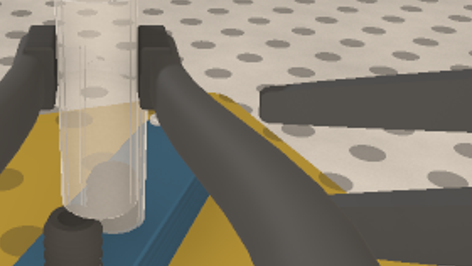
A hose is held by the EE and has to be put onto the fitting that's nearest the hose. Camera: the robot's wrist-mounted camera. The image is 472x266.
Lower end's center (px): (99,199)
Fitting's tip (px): (72,217)
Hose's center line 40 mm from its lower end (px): (97,43)
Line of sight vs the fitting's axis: 56 degrees
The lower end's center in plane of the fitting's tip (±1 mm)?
No
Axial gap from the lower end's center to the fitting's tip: 7 mm
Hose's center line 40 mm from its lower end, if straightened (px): (99,45)
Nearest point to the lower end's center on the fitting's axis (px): (72,194)
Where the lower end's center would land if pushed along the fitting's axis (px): (99,222)
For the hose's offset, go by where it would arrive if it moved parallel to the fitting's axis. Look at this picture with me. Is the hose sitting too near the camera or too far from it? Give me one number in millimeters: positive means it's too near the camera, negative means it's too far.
+2 mm
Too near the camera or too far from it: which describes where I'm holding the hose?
Too near the camera.
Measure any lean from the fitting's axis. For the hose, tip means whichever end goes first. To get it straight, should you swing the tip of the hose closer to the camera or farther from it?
farther
